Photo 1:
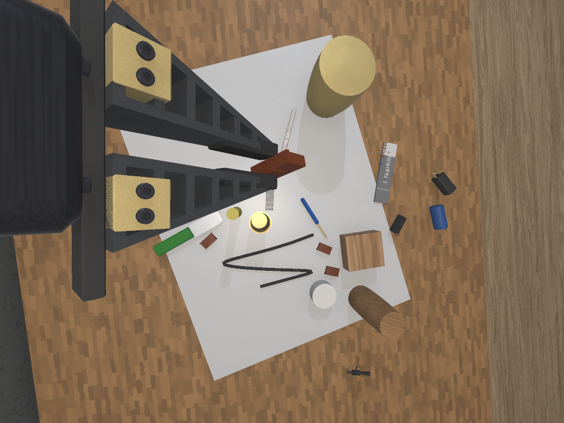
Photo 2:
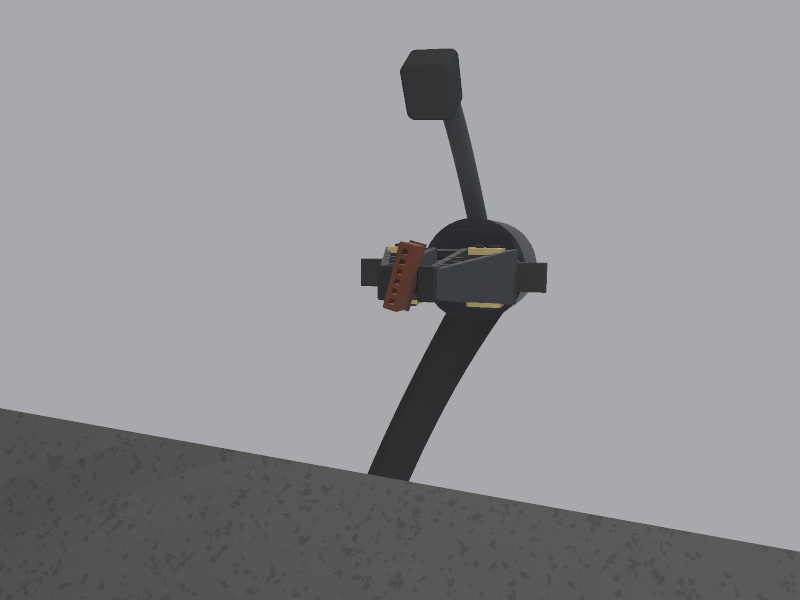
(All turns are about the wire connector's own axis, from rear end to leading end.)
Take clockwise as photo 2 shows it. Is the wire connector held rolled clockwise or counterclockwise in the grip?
Clockwise
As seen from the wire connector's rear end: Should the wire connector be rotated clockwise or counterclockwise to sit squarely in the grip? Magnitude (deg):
Clockwise, 14°
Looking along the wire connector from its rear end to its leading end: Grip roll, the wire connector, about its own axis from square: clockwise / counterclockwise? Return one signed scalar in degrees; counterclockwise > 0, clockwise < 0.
+14
